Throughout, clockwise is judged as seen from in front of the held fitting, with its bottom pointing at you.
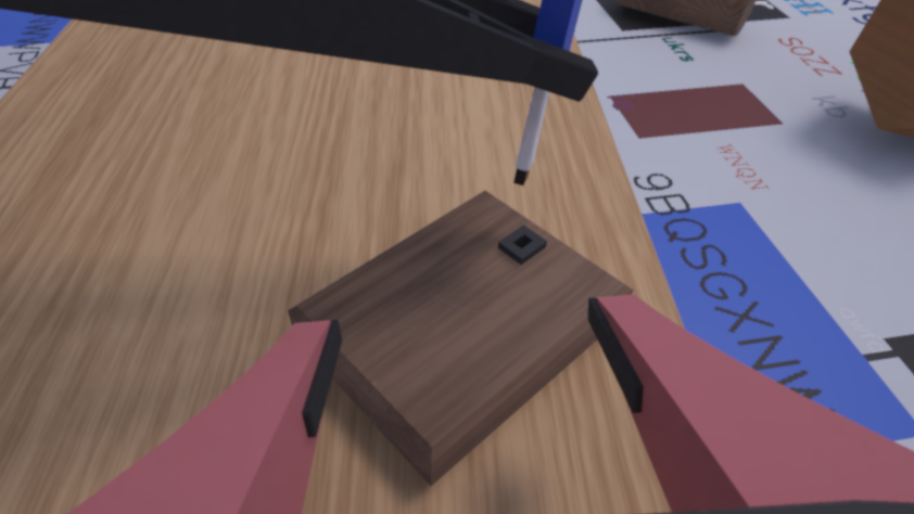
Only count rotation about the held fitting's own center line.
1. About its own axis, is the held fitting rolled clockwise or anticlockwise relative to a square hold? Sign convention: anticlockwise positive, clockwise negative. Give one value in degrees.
27.5
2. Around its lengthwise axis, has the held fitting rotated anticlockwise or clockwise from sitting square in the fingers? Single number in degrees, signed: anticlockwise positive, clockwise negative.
27.5
